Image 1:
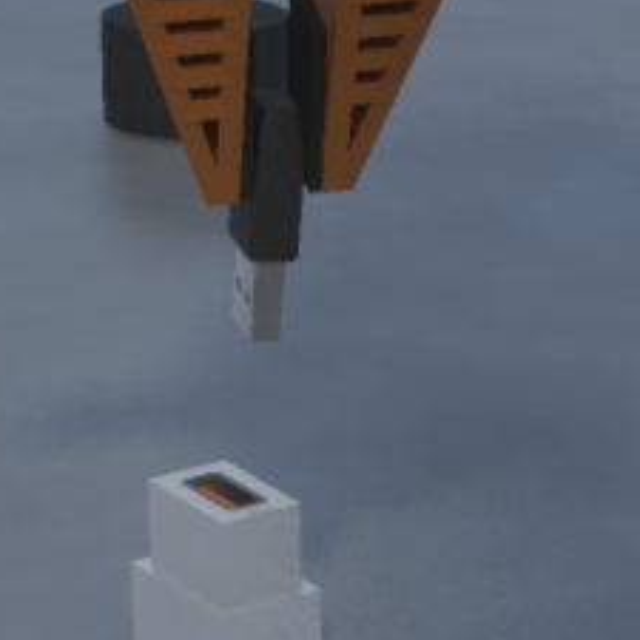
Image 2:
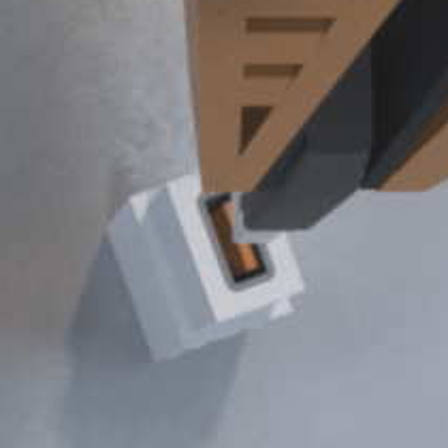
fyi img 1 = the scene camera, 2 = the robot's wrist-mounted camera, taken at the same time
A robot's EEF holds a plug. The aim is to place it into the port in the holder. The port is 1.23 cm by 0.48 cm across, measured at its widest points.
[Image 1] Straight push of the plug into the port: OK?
Not yet. Tilt the plug's tail end 4.5° left, pivoting on its tip. Twist it 19.7° counterclockwise, as seen from its tail end. Shift the plug 4.9 mm left and 0.6 mm toward the camera. Then push it straight in.

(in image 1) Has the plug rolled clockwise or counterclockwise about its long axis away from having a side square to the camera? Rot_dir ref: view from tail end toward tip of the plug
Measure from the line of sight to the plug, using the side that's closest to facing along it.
counterclockwise

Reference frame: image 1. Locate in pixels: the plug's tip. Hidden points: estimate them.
[256, 329]

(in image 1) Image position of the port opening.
[223, 491]

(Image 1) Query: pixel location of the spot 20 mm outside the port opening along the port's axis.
[221, 358]

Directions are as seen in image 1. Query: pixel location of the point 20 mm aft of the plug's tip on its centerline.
[266, 191]

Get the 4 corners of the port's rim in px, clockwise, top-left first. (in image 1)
[186, 481], [215, 474], [261, 500], [232, 508]

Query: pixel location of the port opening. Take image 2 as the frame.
[235, 236]

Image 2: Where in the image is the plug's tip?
[251, 190]

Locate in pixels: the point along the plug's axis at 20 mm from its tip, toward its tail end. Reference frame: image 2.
[297, 138]

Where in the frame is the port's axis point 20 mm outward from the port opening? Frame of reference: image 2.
[284, 202]

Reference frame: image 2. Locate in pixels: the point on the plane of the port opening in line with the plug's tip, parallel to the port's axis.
[199, 233]

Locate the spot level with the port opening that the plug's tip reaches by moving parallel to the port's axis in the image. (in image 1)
[258, 488]

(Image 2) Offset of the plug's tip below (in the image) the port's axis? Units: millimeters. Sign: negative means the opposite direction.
-0.4
